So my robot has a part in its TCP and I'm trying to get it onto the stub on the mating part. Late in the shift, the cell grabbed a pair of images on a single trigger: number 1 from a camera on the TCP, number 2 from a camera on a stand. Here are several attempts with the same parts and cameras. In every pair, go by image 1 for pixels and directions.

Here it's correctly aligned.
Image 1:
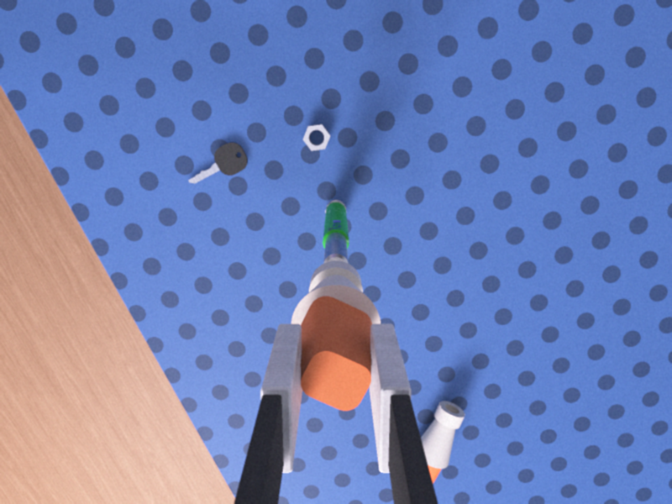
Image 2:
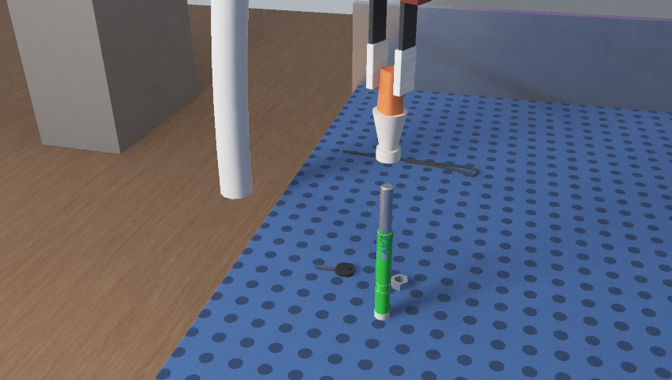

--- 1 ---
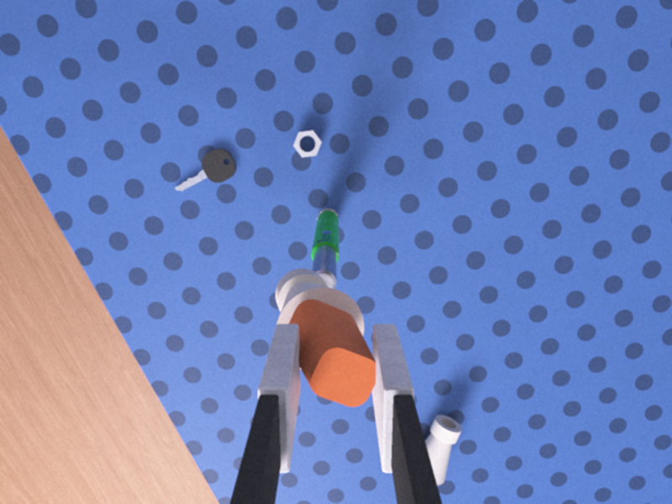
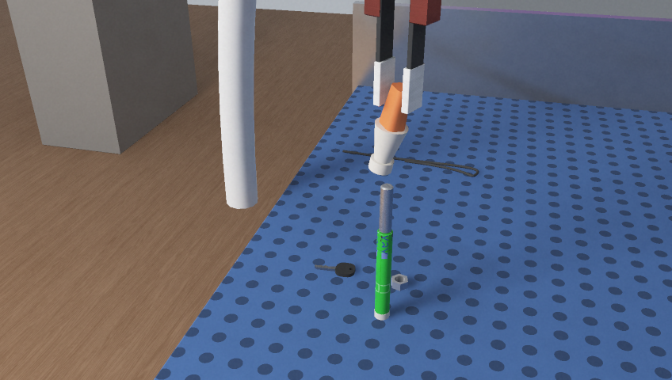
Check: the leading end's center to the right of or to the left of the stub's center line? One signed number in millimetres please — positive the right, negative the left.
-8.3

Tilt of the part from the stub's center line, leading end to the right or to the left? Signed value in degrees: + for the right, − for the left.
-11.5
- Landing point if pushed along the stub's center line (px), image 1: (303, 282)
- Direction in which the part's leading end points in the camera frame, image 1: [-0.21, -0.20, 0.96]

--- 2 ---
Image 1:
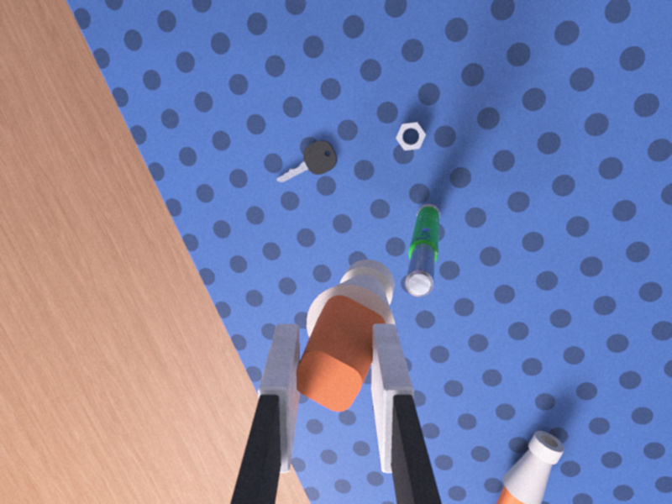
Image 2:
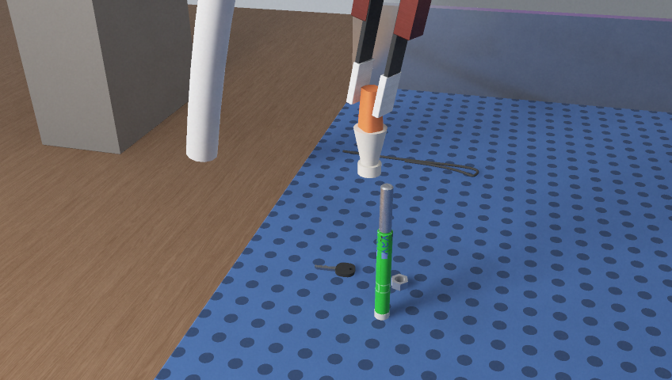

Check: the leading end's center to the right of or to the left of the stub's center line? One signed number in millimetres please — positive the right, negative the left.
-19.2

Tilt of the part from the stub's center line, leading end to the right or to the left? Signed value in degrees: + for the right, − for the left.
0.1
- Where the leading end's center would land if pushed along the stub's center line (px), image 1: (370, 279)
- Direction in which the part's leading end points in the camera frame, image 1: [0.20, -0.26, 0.95]

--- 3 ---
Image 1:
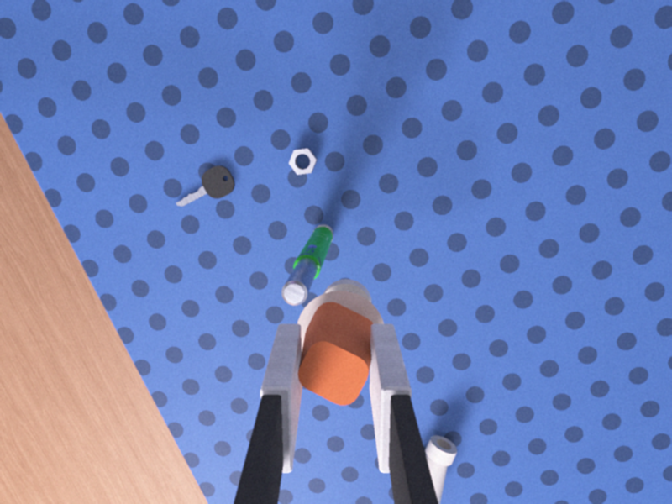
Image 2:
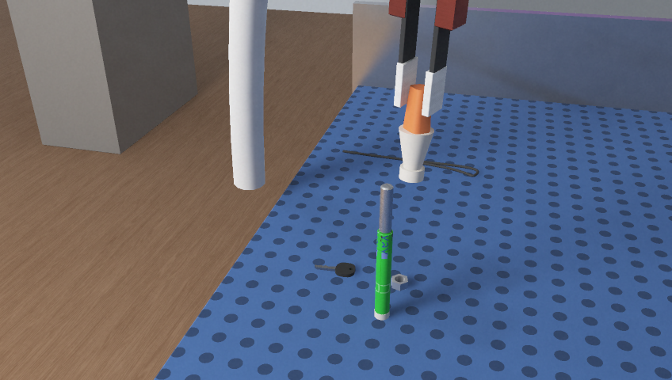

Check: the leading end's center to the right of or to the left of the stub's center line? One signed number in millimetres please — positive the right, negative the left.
22.0

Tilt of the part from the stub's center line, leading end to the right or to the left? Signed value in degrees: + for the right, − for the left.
1.4
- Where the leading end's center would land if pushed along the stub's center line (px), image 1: (348, 293)
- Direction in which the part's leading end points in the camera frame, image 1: [0.06, -0.13, 0.99]

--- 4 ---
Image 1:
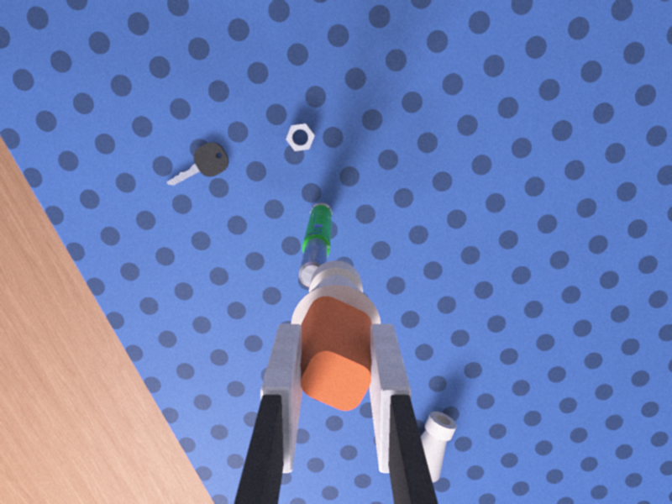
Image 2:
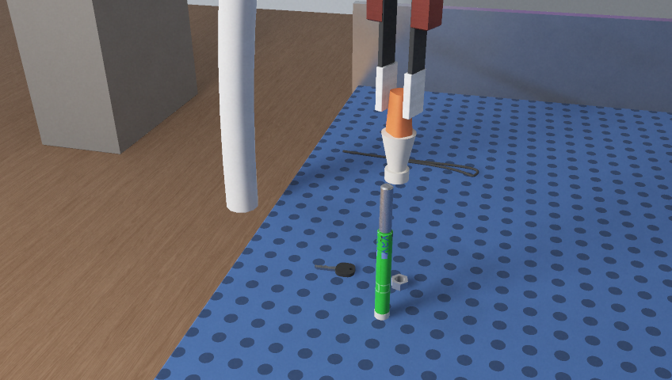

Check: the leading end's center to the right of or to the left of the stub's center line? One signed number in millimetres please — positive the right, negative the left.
9.9

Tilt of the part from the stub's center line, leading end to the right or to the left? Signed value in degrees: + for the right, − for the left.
0.0
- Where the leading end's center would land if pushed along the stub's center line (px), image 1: (335, 277)
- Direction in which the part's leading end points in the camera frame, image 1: [0.00, -0.25, 0.97]

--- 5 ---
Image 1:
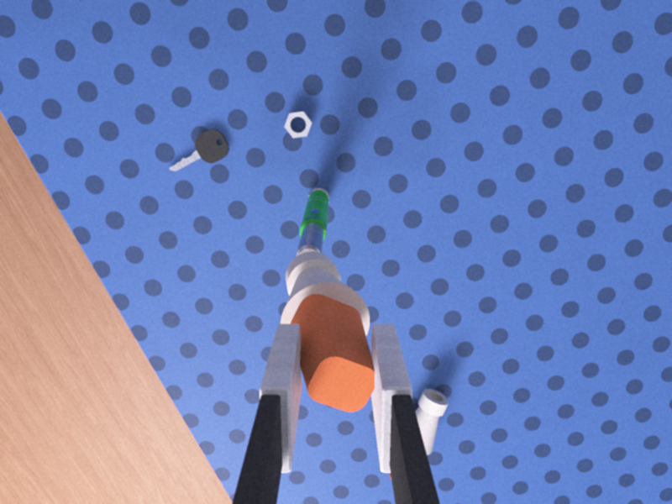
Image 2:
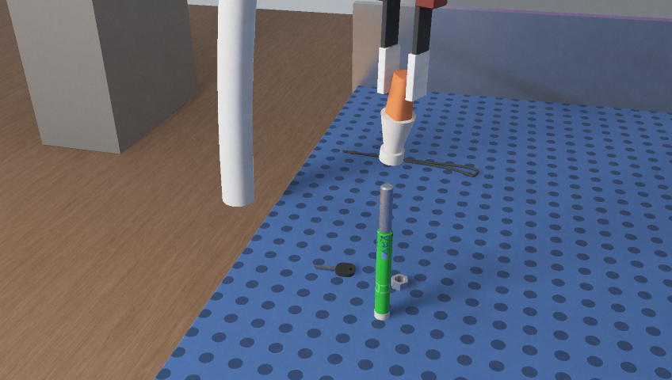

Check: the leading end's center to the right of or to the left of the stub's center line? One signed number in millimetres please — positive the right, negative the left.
2.4

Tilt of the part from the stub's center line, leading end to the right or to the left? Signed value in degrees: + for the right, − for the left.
-8.6
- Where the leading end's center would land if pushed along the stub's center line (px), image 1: (314, 256)
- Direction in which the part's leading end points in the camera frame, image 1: [-0.15, -0.32, 0.94]
